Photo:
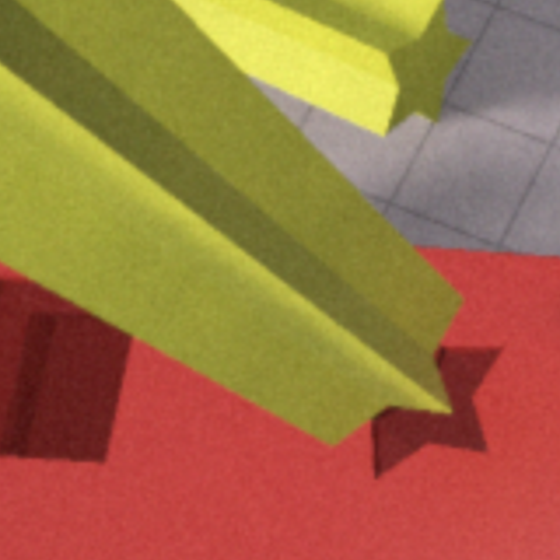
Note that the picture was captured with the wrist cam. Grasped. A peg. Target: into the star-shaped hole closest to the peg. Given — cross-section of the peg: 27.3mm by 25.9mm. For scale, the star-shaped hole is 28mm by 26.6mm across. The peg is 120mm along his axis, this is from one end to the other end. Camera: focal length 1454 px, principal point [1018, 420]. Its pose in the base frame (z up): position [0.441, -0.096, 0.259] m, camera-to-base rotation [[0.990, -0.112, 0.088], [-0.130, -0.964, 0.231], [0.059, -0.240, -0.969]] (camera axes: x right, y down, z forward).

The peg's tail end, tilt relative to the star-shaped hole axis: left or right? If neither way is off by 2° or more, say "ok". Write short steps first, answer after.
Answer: Tip at [375, 354]
50 mm back along its center line: [206, 224]
If it were straight, that would be at [206, 224]
The difference has a component of 0.0 px left
At about 9.44 px/mm, that's 0.0 / 9.44 = 0.0 mm
Its tail end leans asin(0.0 / 50) = 0° that way
Answer: ok

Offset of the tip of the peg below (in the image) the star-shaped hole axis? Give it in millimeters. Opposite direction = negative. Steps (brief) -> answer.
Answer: Tip at [375, 354], star-shaped hole at [419, 393]
Gap along the axis ≈ 17.3 mm
Pushed straight in, it lands at [417, 386]
Its miss has a component of 7.6 px up in the image
Scale that way ≈ 6.31 px/mm
Offset = 7.6 / 6.31 = 1.2 mm
Answer: -1.2

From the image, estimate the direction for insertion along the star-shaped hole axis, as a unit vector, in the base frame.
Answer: [0.00, 0.00, -1.00]

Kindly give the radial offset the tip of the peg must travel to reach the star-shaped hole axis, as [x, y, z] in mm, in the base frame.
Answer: [0.3, -1.3, 0.0]

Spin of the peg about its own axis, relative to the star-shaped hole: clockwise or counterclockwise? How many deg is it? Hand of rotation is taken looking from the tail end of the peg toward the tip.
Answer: Counterclockwise, 3°

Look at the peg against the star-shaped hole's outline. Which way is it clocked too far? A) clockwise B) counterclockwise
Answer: B
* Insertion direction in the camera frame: [-0.06, 0.24, 0.97]
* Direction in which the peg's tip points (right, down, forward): [-0.06, 0.24, 0.97]
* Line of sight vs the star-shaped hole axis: 24°
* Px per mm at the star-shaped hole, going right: 6.6
